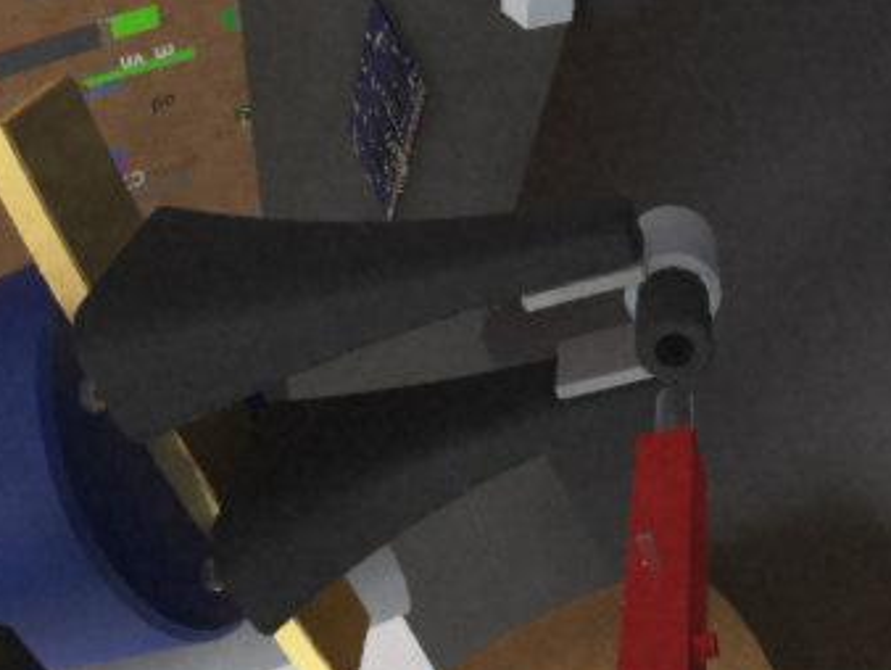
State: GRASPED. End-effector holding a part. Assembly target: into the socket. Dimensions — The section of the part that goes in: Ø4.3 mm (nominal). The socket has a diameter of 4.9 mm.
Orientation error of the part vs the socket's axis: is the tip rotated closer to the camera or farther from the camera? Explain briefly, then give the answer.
If it were straight, the part would be seen about 35° from end-on
It's seen about 32° from end-on
Its back end leans 35 - 32 = 3° closer to the camera, so its tip points farther from the camera
Answer: Farther

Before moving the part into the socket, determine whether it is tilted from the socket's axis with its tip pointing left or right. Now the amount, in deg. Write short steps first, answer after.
Tip at [675, 400]
30 mm back along its center line: [668, 569]
If it were straight, that would be at [680, 582]
The difference has a component of 12.2 px left
At about 10.54 px/mm, that's 12.2 / 10.54 = 1.2 mm
Its back end leans asin(1.2 / 30) = 2° that way, so its tip points right
Answer: 2° right

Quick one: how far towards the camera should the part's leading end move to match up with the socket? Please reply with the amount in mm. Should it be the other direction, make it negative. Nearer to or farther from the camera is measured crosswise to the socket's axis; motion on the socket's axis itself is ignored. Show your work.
Tip at [675, 400], socket at [674, 350]
Gap along the axis ≈ 6.6 mm
Pushed straight in, it lands at [674, 369]
Its miss has a component of 19.0 px farther from the camera
Scale that way ≈ 6.9 px/mm
Offset = 19.0 / 6.9 = 2.8 mm
Answer: 2.8

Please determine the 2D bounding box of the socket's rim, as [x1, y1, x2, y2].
[654, 333, 694, 367]

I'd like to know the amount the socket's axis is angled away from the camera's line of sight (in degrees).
32

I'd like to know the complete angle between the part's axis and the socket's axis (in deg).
4
